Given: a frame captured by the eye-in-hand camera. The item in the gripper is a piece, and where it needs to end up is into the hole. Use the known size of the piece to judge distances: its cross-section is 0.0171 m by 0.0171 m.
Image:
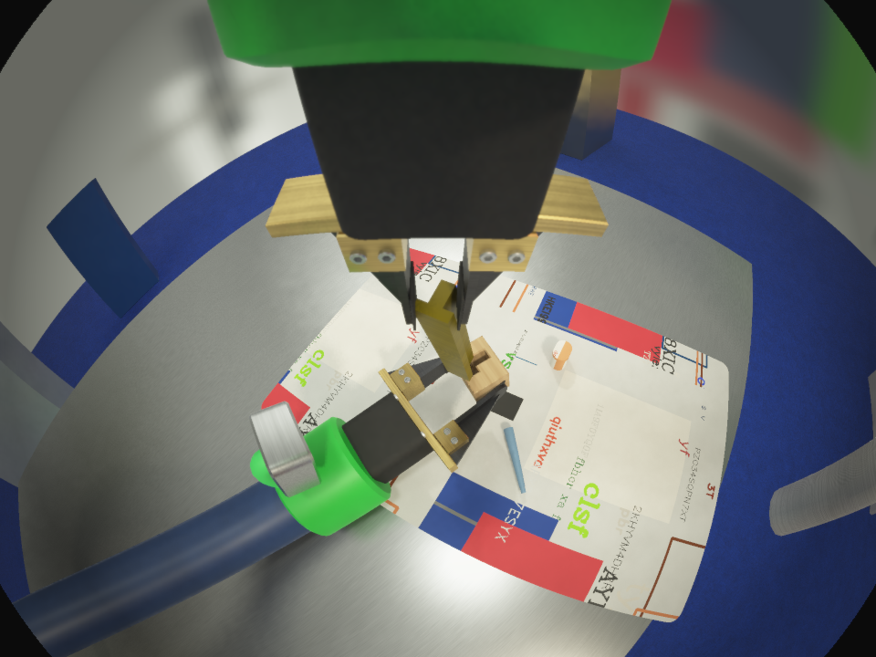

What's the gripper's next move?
Tilt the piece's tail end 8° away from the camera, pivoting on its tip. Twist it 33° clockwise, as seen from its tail end. Shift the piece 9.5 mm right and 3.2 mm away from the camera. Then slide it straight in.
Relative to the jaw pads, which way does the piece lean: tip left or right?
Right
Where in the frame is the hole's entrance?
(476, 359)
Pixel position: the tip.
(464, 365)
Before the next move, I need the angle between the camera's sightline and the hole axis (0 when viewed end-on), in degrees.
26°
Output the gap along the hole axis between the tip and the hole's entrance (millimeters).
3.3 mm
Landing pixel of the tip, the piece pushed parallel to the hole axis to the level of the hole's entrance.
(464, 367)
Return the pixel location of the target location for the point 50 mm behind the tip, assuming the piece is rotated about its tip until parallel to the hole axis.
(450, 329)
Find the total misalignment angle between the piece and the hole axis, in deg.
8°
